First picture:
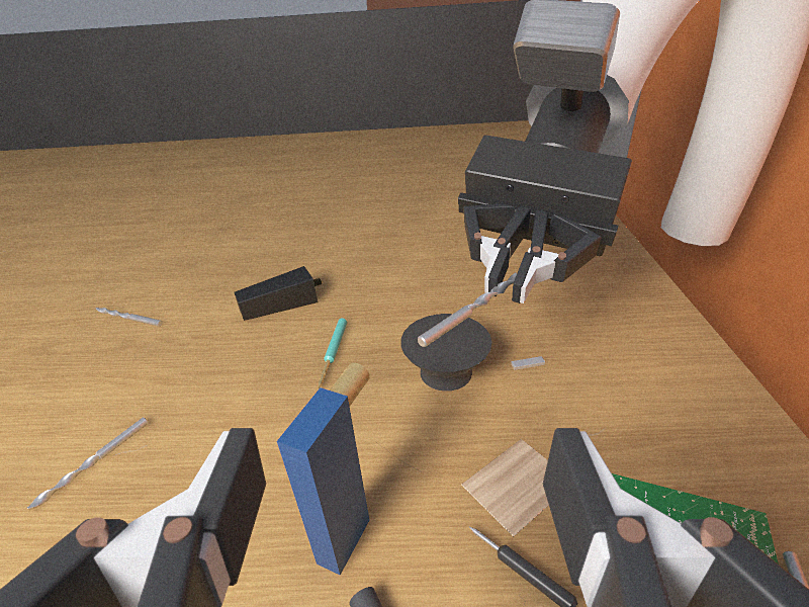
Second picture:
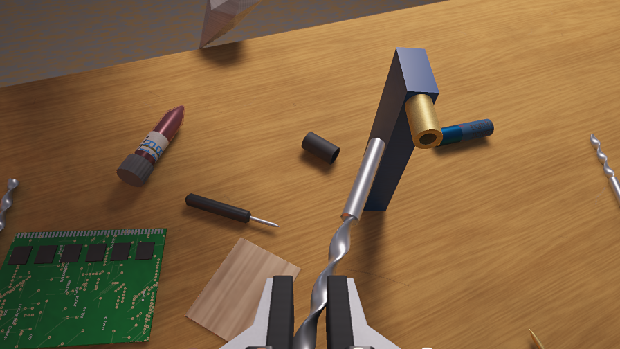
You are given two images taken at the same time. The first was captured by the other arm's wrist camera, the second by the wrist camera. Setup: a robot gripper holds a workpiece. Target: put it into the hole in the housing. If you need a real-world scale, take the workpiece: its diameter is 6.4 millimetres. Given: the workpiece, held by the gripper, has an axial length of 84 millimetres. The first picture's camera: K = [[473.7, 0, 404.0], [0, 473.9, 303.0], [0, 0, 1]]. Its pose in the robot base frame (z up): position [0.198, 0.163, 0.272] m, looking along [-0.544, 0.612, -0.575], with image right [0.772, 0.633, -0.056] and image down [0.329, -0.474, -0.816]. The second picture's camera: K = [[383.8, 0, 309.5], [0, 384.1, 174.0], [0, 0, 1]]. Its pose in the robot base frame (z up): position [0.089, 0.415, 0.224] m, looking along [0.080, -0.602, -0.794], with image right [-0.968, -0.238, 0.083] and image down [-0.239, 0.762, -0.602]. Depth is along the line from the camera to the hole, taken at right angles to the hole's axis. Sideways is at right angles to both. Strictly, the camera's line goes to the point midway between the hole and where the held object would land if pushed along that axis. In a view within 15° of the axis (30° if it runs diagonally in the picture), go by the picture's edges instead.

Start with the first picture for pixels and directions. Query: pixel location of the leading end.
(421, 342)
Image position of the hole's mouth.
(358, 372)
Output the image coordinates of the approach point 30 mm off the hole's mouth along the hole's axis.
(384, 338)
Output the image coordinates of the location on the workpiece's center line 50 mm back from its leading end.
(482, 301)
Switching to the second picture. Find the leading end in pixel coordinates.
(377, 143)
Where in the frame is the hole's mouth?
(428, 139)
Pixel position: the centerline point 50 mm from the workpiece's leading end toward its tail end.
(337, 251)
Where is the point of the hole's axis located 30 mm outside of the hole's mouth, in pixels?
(442, 194)
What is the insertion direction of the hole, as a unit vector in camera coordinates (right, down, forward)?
[-0.02, -0.80, 0.60]
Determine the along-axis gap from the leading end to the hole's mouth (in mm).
17.6 mm
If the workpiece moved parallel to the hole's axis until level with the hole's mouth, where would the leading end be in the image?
(372, 111)
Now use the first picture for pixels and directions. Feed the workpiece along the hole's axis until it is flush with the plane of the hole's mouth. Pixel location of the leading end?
(407, 364)
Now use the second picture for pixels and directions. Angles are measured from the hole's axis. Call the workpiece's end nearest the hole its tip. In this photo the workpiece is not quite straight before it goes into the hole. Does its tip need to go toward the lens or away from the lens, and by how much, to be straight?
Toward the lens, 9°
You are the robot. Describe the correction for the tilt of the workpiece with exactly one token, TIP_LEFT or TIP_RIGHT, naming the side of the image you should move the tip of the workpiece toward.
TIP_LEFT
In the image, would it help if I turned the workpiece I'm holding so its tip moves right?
No
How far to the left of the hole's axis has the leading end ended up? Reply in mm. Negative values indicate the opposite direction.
20.3
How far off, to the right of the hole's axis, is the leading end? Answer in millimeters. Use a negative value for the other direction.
-20.3
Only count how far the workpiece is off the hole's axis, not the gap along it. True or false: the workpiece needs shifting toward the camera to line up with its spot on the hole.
False
